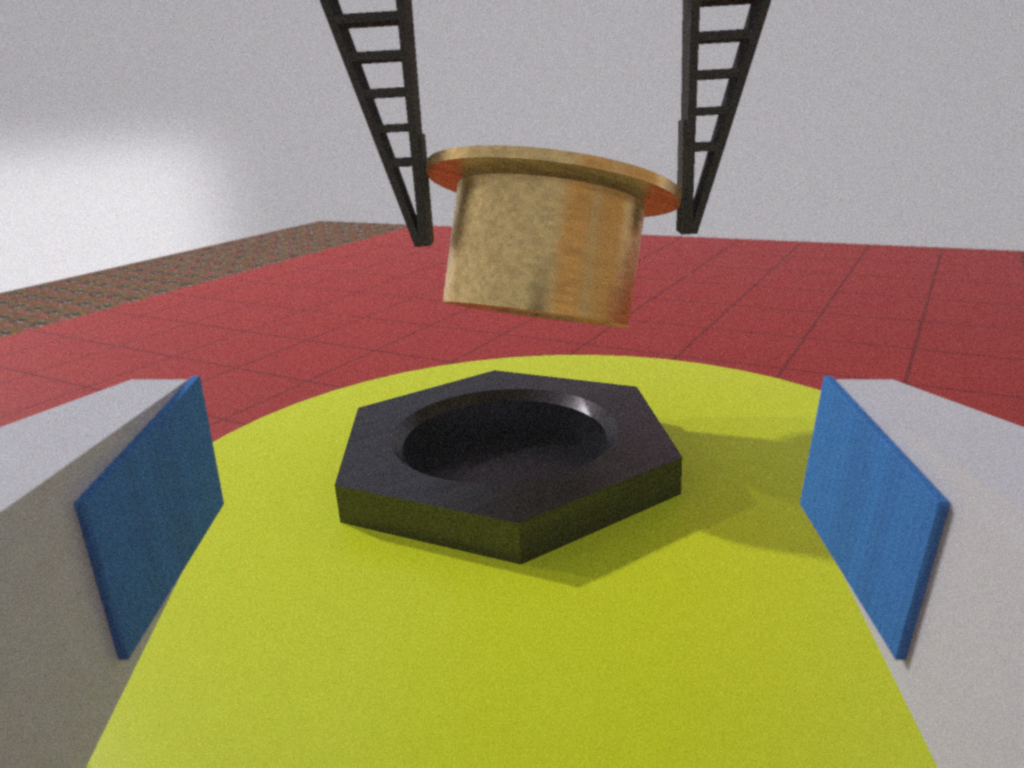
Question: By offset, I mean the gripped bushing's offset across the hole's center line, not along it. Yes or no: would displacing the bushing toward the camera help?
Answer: Yes
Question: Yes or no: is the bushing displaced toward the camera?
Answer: No
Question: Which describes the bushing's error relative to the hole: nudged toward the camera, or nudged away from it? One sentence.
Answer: It's nudged away from the camera.
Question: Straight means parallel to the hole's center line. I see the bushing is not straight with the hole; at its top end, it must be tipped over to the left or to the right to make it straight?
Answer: It must be tipped to the left.
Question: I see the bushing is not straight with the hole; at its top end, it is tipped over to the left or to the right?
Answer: It is tipped to the right.
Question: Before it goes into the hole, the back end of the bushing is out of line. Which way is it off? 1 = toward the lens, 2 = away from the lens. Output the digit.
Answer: 2
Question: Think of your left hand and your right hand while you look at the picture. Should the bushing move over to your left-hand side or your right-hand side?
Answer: It should move over to the left-hand side.
